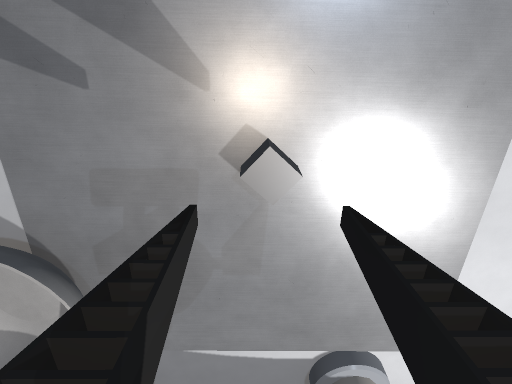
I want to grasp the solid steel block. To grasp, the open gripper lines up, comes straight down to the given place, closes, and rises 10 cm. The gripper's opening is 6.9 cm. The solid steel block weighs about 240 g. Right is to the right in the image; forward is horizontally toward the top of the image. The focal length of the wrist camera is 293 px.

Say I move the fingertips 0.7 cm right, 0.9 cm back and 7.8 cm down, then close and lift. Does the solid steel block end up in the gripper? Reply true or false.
false

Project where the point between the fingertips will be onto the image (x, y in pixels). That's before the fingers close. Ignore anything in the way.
[272, 175]

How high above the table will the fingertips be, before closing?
3.1 cm

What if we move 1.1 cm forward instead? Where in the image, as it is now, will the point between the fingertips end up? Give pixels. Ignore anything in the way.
[270, 193]

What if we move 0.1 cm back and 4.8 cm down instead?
[265, 180]

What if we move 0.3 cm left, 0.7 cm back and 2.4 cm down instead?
[262, 205]

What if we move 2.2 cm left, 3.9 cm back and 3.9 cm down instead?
[231, 239]
